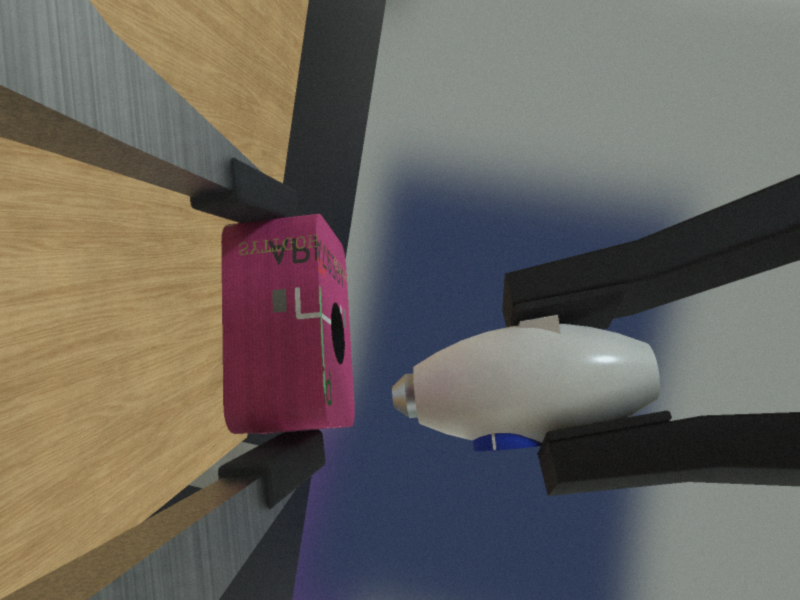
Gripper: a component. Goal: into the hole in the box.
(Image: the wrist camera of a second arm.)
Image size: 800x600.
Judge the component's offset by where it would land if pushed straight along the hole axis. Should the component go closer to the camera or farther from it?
Closer
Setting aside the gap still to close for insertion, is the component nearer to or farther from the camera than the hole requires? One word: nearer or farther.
farther
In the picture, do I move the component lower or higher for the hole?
Move it higher in the picture.
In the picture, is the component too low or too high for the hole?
It's too low in the picture.
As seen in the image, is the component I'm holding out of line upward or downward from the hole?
downward
